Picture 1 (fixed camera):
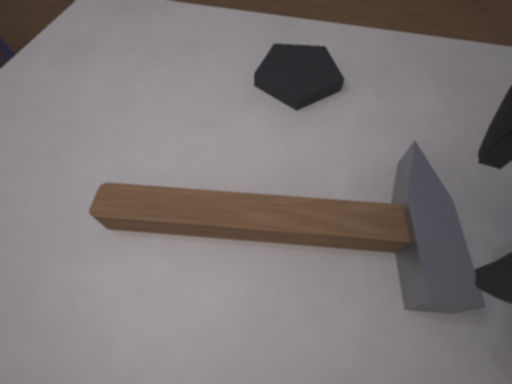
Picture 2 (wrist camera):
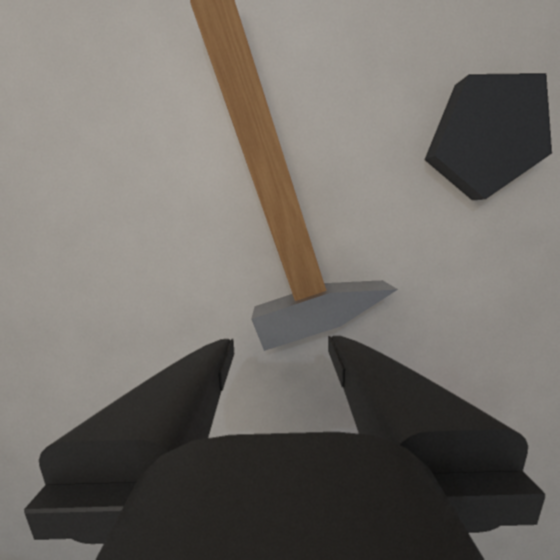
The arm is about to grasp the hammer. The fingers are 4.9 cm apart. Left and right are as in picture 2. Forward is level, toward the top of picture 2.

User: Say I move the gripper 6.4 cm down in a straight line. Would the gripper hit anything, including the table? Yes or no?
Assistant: Yes
